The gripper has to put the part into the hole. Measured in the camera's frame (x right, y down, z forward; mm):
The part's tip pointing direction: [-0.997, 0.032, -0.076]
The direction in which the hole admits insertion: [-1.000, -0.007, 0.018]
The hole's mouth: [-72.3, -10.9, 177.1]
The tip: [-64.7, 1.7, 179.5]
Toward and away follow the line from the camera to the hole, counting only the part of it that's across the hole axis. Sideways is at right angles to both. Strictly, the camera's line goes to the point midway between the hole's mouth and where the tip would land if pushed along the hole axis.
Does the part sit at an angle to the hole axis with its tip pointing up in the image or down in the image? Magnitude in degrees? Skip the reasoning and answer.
2 deg down
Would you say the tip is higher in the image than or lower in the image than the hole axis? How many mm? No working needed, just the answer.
12.6 mm lower
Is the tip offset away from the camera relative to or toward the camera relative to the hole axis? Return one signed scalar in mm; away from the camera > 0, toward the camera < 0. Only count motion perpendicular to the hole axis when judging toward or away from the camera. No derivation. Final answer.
2.3
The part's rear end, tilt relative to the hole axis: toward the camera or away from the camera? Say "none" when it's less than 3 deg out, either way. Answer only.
Away
